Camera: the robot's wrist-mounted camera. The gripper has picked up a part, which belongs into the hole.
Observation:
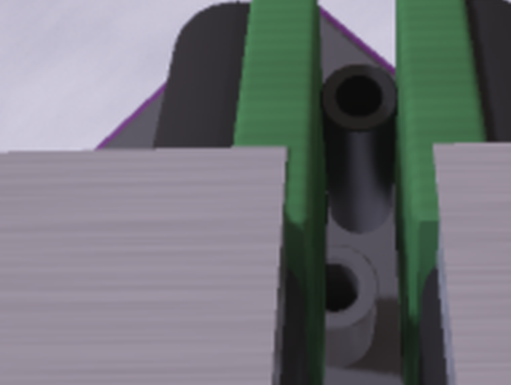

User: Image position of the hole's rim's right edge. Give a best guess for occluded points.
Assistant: (359, 286)
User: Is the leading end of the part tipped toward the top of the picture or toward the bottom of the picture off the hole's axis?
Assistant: down
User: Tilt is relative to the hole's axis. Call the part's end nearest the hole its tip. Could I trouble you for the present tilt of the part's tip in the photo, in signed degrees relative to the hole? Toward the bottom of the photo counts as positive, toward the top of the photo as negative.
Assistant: +3.8°
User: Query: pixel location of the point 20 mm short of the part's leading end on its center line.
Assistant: (359, 115)
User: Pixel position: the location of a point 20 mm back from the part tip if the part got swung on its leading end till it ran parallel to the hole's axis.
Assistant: (364, 129)
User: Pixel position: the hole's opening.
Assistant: (334, 286)
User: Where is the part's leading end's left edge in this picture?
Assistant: (328, 204)
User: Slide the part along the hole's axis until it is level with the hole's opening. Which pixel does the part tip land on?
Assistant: (355, 292)
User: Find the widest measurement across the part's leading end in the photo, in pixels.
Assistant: 63 px
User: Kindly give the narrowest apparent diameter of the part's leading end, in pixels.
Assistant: 58 px
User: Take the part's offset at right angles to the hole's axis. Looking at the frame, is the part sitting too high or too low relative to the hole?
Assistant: Too low
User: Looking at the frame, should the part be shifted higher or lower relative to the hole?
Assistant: Higher
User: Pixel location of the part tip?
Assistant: (360, 204)
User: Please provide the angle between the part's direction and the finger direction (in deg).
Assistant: 64.1 degrees
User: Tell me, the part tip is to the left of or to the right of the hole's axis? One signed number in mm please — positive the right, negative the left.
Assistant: 2.8
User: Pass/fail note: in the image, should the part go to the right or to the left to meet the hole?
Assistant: To the left
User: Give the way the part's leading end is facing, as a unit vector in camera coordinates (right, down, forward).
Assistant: [0.04, 0.39, 0.92]
